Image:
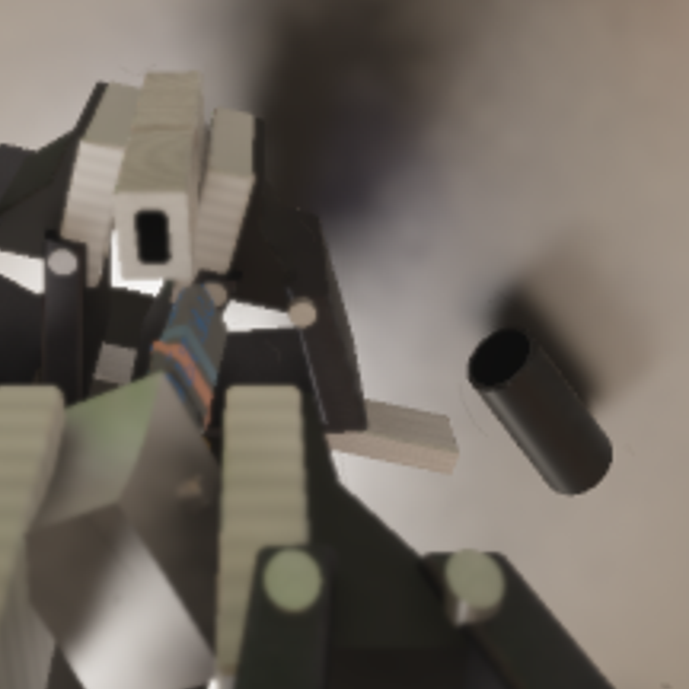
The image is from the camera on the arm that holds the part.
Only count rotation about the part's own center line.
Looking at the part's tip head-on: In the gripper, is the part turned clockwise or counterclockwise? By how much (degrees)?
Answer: clockwise, 28 degrees
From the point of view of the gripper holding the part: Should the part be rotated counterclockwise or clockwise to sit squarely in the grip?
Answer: clockwise
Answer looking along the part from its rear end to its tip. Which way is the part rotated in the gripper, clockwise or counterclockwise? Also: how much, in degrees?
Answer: counterclockwise, 28 degrees
